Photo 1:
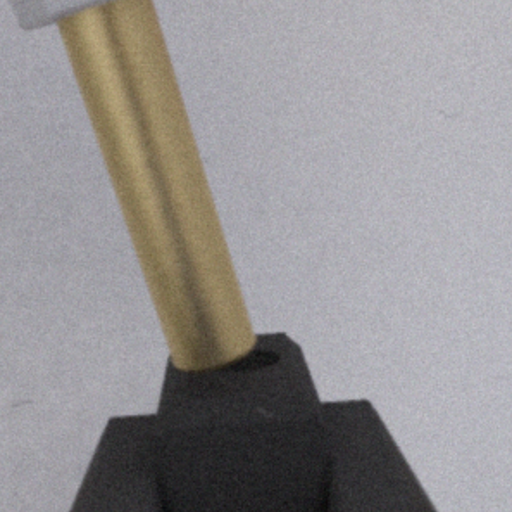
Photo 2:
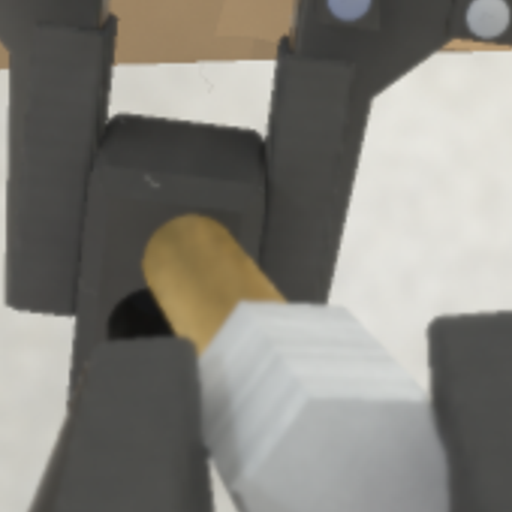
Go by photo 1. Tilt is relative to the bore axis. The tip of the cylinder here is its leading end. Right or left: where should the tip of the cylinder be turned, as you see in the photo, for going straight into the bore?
left
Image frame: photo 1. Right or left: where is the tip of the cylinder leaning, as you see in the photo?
right
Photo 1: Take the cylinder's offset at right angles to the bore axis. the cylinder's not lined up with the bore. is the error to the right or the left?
to the left
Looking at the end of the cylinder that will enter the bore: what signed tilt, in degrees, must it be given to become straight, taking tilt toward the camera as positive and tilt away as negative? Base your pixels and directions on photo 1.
6°
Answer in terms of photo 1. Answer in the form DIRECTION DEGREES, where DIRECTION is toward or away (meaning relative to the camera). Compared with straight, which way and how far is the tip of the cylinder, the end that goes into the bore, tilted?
away 6
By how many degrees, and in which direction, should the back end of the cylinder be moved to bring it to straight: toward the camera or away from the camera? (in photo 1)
6°, away from the camera
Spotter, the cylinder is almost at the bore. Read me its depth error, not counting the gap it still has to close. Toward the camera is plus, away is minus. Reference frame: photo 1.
+10.4 mm
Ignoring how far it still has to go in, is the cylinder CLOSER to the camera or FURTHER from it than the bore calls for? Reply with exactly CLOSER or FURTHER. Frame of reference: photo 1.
CLOSER
